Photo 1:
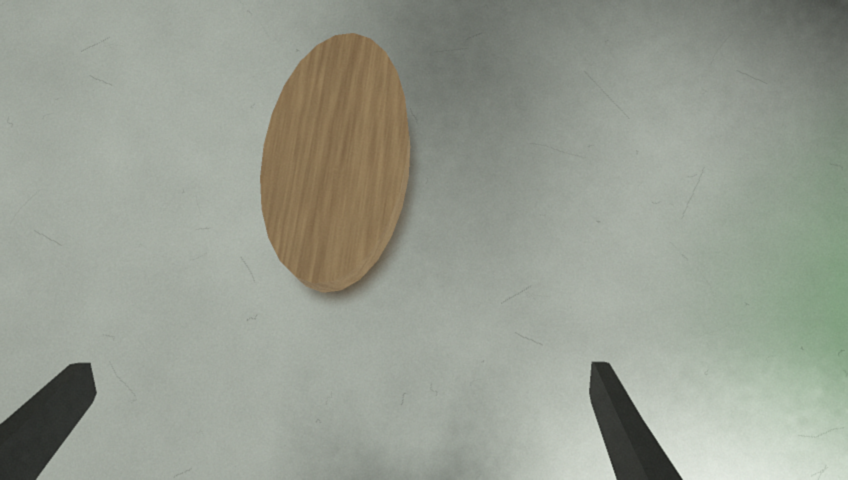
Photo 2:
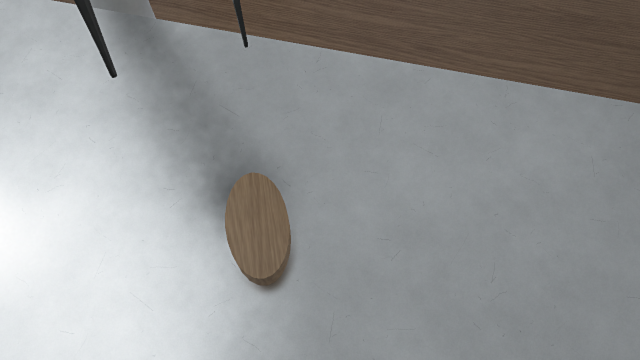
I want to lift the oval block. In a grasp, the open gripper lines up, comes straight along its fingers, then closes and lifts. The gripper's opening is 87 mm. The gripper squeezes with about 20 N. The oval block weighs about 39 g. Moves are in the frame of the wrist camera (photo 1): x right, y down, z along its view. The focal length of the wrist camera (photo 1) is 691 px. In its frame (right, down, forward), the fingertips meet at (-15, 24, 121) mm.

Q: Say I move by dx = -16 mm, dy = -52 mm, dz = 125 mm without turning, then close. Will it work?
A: Yes.

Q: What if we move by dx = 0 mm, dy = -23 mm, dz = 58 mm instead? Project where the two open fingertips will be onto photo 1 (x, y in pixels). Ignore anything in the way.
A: (200, 244) and (536, 242)

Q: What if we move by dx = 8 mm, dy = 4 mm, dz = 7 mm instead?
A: (154, 390) and (624, 389)

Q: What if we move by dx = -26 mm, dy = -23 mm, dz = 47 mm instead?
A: (78, 244) and (434, 241)

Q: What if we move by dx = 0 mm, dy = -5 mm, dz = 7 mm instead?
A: (111, 342) and (581, 341)

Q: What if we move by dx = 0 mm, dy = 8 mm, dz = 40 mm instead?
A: (175, 379) and (548, 378)

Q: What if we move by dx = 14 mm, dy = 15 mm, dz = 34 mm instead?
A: (229, 414) and (618, 413)

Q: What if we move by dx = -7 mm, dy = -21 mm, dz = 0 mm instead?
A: (53, 257) and (546, 254)

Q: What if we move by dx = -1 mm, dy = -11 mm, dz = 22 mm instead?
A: (140, 304) and (561, 302)
